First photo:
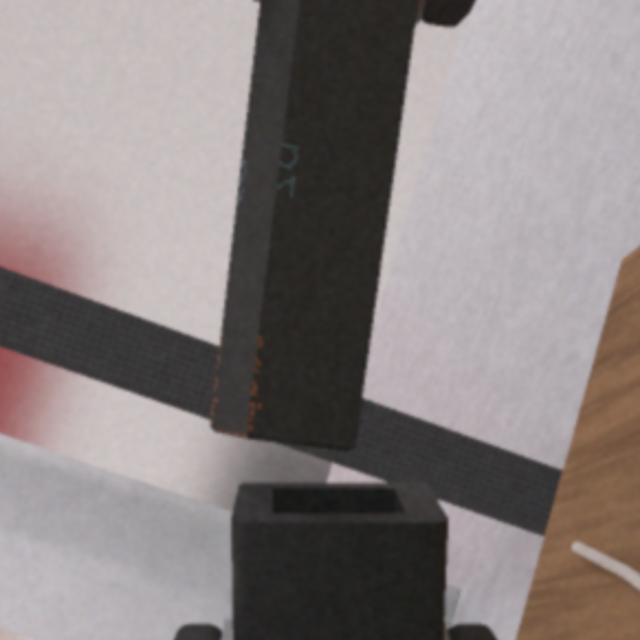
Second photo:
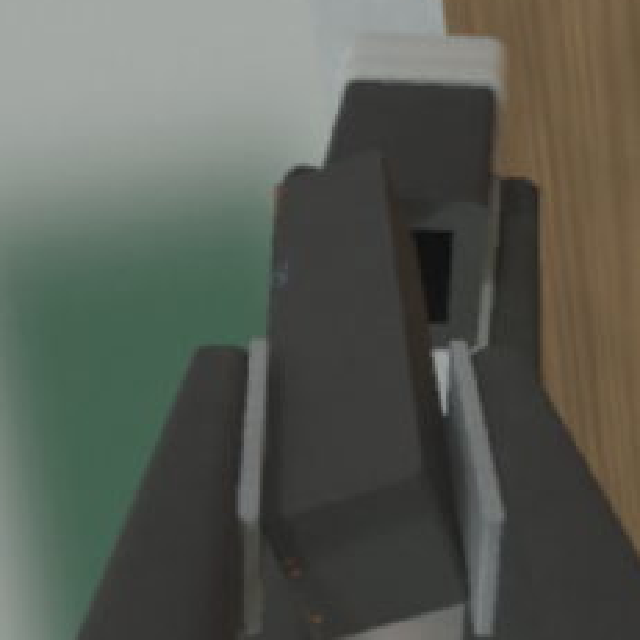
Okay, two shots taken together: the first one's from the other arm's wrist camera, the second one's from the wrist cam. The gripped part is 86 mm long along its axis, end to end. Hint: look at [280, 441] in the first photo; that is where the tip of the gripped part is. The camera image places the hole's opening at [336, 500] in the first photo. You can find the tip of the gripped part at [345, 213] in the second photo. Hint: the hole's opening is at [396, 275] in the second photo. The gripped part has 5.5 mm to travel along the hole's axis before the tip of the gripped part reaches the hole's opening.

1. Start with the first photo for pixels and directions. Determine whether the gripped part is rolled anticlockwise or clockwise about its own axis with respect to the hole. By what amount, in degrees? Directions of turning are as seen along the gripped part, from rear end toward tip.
Anticlockwise, 21°

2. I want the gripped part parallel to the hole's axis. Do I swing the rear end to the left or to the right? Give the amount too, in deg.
Left, 7°

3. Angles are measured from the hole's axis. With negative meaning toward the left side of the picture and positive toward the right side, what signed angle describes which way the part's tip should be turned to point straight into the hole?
+7°

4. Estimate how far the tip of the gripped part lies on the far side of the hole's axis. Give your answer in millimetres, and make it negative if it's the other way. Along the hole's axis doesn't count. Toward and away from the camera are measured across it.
+13

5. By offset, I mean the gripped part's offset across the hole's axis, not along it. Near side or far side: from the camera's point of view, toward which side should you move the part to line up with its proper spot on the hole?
Near side

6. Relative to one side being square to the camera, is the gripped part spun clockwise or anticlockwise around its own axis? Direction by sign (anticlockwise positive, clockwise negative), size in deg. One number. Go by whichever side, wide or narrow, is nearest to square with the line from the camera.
+21

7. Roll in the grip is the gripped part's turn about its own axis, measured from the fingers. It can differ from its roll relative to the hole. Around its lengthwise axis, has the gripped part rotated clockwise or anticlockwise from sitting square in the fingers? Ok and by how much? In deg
Anticlockwise, 21°

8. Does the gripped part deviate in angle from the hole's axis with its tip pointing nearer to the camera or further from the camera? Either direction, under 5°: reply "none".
Nearer

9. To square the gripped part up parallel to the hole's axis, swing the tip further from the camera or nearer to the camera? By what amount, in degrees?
Further, 7°
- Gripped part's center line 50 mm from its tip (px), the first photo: [331, 47]
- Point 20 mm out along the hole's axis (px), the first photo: [338, 337]
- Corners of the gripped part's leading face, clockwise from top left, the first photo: [215, 432], [308, 443], [348, 451], [248, 439]
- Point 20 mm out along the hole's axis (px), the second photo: [384, 347]
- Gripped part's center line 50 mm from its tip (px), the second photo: [355, 375]
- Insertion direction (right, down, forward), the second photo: [0.16, -0.57, 0.81]
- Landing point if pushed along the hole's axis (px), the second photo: [349, 195]
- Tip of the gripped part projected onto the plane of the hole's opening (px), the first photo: [280, 482]
